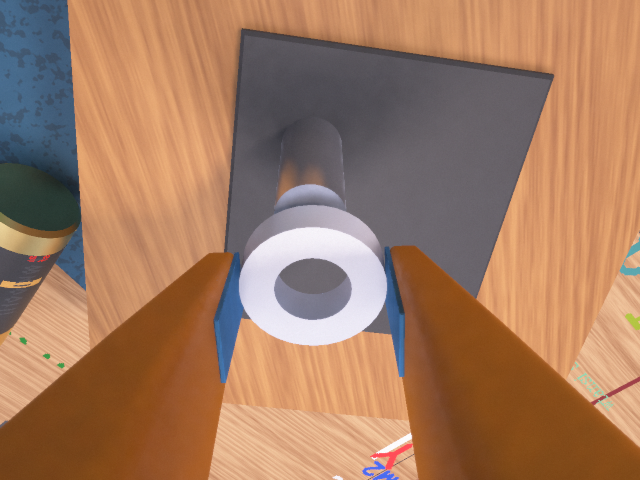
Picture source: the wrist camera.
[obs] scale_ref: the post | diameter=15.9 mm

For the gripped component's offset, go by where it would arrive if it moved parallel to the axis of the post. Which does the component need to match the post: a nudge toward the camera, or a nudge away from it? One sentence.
It needs a nudge toward the camera.

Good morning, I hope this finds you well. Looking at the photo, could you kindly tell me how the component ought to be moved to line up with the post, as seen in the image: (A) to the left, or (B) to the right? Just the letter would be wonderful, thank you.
A

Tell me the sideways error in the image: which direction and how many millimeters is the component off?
Right, 0.8 mm

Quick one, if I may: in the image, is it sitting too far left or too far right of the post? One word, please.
right
